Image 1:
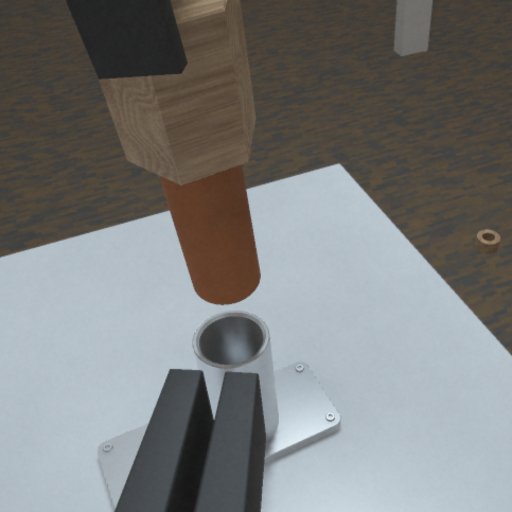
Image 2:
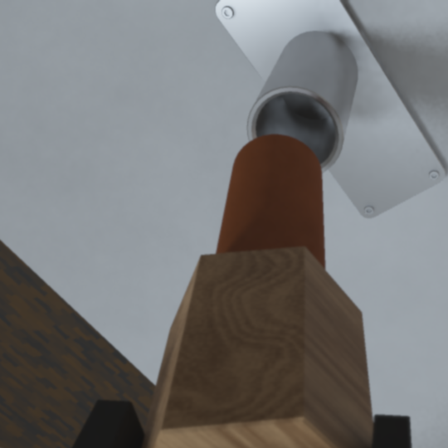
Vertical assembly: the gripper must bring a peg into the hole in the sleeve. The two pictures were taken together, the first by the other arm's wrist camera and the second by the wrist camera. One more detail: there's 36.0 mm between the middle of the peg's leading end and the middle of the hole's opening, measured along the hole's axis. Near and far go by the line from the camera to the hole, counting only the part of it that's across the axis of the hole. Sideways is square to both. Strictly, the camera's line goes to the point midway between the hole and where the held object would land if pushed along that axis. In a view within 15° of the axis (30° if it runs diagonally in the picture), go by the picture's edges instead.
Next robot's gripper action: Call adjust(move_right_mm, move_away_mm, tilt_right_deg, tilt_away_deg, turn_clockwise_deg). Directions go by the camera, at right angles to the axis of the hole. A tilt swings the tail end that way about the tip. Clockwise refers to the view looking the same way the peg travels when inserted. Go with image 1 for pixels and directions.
adjust(-2.6, 1.2, 3, 7, 0)
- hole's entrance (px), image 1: (231, 337)
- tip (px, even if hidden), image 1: (227, 280)
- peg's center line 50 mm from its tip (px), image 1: (206, 191)
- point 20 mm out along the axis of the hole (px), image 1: (225, 306)
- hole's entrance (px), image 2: (295, 135)
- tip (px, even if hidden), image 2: (277, 173)
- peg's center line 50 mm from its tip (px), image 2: (270, 263)
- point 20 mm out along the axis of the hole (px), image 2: (285, 159)
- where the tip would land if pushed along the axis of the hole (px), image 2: (295, 127)
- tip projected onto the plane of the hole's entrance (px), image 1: (237, 338)
